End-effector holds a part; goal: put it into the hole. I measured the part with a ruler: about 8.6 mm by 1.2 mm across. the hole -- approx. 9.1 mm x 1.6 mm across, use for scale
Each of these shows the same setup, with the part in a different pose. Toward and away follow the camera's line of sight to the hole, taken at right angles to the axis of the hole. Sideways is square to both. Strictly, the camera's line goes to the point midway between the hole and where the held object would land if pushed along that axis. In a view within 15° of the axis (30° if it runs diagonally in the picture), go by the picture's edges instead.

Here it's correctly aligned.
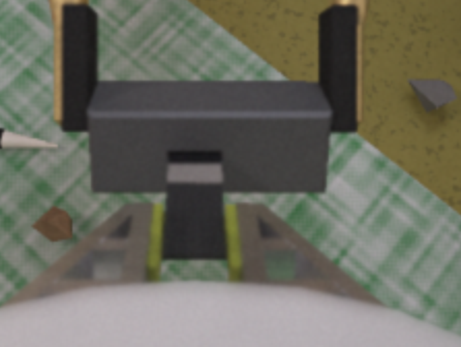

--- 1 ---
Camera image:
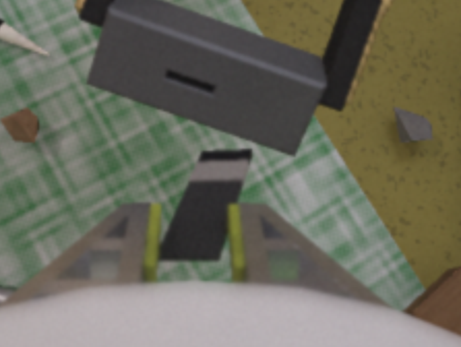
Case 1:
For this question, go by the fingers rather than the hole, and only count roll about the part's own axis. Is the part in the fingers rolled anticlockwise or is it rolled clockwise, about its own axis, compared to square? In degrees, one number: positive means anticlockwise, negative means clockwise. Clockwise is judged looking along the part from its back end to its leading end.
9
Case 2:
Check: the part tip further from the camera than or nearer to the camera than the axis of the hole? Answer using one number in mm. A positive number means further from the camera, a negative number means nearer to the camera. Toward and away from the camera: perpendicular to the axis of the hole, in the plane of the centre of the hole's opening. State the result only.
6.6
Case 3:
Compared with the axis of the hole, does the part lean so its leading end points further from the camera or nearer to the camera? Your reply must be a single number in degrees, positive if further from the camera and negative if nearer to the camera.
-3
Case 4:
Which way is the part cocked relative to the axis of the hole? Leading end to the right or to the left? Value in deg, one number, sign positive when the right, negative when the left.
6
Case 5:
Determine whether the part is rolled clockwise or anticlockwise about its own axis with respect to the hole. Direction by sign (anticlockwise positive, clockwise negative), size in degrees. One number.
27
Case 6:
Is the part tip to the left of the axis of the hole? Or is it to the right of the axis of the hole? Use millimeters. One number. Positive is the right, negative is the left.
8.8
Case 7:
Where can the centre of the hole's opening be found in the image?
[190, 82]

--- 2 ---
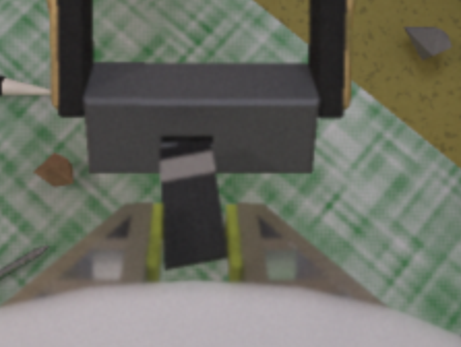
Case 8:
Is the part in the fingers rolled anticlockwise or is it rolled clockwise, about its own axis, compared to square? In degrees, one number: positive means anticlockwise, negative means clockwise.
11
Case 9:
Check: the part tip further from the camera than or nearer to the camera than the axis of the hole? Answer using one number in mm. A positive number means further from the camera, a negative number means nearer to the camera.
-2.3
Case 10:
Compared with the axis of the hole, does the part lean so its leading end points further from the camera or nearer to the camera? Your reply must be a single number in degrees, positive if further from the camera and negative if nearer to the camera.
1
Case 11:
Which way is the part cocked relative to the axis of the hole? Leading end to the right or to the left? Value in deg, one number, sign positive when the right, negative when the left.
-4
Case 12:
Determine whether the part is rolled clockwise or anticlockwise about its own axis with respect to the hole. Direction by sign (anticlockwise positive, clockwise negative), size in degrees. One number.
11
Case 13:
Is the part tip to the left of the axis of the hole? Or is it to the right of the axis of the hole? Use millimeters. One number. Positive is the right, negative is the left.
-0.3
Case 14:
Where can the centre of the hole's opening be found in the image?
[187, 141]

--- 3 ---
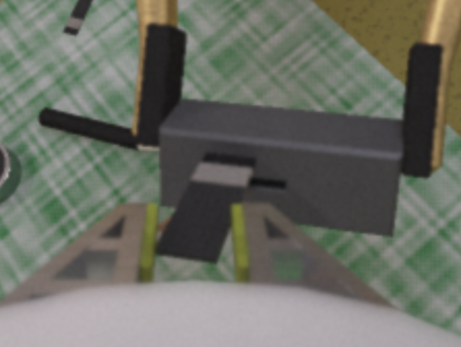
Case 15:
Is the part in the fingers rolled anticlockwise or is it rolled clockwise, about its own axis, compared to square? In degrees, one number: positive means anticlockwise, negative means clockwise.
0
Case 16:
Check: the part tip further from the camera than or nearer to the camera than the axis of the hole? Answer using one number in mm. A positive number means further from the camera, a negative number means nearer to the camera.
-2.7
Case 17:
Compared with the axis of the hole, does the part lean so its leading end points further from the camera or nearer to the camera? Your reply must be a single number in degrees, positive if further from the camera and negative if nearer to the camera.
-1
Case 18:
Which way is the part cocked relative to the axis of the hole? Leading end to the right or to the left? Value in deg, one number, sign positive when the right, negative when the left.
-1
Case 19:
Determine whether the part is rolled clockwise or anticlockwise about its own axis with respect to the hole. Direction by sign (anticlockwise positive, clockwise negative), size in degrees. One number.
0
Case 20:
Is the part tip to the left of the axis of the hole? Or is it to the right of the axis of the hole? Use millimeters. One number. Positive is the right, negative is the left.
-6.1
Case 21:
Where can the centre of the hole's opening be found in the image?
[259, 183]

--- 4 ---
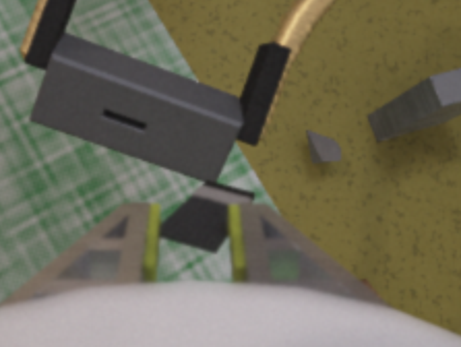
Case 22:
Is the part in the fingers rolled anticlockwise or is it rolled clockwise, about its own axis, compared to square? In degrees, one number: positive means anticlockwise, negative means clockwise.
-12
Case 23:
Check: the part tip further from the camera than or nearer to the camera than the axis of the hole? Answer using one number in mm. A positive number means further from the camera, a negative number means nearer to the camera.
0.5
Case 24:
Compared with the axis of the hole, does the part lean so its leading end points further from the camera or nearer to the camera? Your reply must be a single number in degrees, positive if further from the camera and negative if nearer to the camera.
14
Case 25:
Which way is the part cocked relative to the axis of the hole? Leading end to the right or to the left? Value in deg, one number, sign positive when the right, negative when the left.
15
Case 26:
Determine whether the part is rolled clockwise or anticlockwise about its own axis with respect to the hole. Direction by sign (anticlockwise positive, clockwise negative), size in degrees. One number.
12
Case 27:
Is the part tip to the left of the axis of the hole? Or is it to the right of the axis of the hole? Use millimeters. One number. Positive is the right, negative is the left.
20.6
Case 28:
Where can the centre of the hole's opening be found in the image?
[124, 120]

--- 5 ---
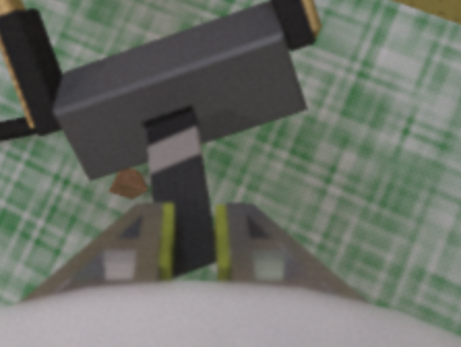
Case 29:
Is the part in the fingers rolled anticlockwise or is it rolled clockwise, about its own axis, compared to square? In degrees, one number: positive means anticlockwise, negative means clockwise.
26
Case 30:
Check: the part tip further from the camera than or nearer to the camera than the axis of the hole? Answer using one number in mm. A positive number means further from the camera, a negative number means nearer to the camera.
-1.4
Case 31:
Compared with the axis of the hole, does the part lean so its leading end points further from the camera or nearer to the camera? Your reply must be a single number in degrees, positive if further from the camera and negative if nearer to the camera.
-12
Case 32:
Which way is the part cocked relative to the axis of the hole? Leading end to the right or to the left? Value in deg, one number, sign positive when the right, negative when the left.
-4
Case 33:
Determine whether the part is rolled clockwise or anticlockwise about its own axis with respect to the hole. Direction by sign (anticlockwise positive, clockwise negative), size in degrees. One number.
6
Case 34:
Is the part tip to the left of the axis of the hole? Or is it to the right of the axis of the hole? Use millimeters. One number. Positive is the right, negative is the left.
0.5
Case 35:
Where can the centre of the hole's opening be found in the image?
[168, 118]

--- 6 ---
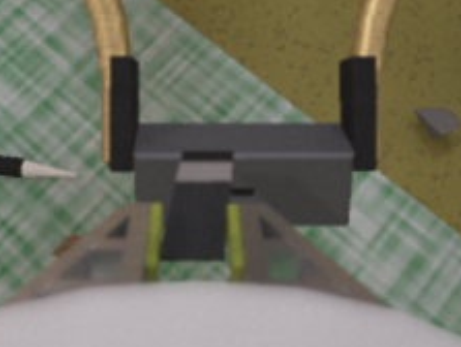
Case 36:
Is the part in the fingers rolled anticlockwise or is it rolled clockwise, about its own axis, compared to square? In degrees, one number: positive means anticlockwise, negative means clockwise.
3
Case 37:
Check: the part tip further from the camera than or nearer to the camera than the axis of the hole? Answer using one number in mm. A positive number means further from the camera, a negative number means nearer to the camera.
-12.5
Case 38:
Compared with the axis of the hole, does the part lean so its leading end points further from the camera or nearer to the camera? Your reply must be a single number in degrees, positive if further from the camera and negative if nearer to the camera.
-3
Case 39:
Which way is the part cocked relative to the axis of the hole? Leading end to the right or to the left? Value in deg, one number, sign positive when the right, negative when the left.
6
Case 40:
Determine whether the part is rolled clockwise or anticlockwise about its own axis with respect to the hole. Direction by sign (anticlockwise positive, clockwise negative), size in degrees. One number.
3
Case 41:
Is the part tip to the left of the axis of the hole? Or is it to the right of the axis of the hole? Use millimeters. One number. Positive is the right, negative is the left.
-3.4
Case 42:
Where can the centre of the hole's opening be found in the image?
[230, 193]

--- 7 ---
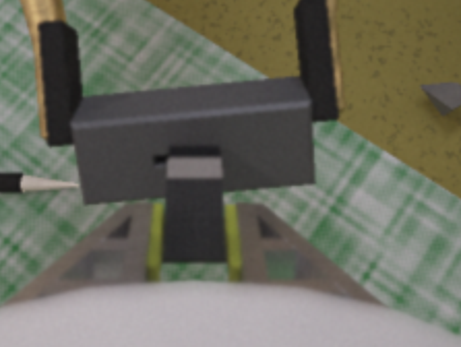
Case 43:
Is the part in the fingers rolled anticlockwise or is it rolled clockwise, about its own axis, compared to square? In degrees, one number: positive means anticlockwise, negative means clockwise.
0
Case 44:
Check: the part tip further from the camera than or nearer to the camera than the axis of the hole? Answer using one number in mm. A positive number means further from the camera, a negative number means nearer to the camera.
-2.3
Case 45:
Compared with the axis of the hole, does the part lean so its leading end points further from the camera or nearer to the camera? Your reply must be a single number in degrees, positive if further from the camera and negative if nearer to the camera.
-7
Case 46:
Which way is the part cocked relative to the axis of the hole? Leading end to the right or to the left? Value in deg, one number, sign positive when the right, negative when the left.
-1
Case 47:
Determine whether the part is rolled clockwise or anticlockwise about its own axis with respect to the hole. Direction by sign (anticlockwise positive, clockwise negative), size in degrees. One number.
-6
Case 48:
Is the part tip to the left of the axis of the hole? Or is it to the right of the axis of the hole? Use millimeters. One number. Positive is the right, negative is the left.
2.3
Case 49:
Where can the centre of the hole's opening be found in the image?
[180, 159]
